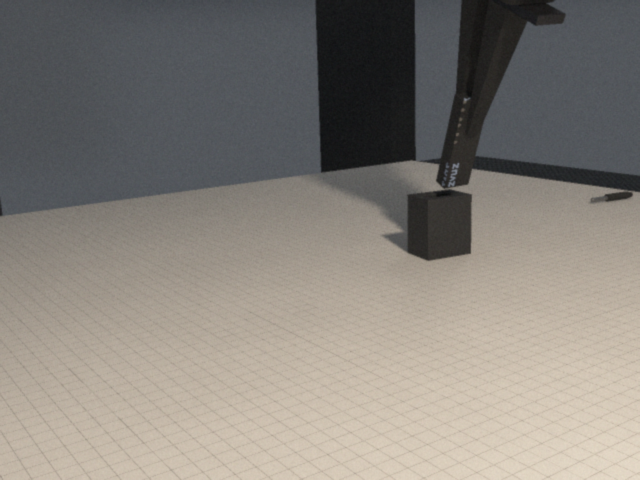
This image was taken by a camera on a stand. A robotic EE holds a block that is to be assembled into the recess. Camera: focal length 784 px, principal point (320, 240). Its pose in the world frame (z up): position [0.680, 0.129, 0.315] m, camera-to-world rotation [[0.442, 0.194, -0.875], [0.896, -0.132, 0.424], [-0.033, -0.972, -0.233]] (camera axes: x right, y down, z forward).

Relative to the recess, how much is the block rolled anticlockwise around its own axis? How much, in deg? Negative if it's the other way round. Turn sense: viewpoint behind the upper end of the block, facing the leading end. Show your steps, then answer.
Across its leading end, its midline runs from (439, 185) to (464, 181)
Matched to the recess, that would run from (439, 185) to (464, 181)
So it's rolled about 0°
Final answer: 0

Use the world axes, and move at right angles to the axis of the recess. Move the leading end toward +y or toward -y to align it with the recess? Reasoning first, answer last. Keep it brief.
Move to the right ≈ -8.6 mm, along [0.58, 0.82, 0.00]
Move further from the camera ≈ -4.4 mm, along [-0.82, 0.58, 0.00]
y: -8.6 × 0.82 + -4.4 × 0.58 = -9.6 mm
Final answer: -y

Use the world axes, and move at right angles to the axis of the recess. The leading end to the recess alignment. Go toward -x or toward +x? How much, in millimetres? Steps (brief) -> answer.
Move to the right ≈ -8.6 mm, along [0.58, 0.82, 0.00]
Move further from the camera ≈ -4.4 mm, along [-0.82, 0.58, 0.00]
x: -8.6 × 0.58 + -4.4 × -0.82 = -1.4 mm
Final answer: 1.4 mm -x

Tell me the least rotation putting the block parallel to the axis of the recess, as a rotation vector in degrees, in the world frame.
[-3, -23, 0]

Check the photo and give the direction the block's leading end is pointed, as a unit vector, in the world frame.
[-0.39, 0.05, -0.92]

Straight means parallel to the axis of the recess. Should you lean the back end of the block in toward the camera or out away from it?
away

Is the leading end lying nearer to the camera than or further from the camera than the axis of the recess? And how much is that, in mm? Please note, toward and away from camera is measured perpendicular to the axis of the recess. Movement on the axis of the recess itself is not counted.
Hard to tell from this view: probably between 10.0 mm nearer and 7.0 mm further. I'd look again from closer, or from another side.

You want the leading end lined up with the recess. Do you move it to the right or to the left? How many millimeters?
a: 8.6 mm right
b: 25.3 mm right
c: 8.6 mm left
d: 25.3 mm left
c

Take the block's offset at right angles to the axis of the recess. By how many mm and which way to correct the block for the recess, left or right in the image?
8.6 mm left

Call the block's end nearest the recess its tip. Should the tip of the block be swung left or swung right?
It should be swung right.

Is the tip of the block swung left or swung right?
It's swung left.

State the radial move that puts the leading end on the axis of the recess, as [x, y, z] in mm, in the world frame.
[-1.3, -9.6, 0.0]
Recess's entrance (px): (439, 194)
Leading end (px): (452, 183)
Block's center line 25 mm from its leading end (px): (459, 151)
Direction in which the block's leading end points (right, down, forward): [-0.10, 0.81, 0.57]
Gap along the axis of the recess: 7.0 mm
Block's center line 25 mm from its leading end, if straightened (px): (452, 146)
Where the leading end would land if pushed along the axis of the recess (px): (451, 193)
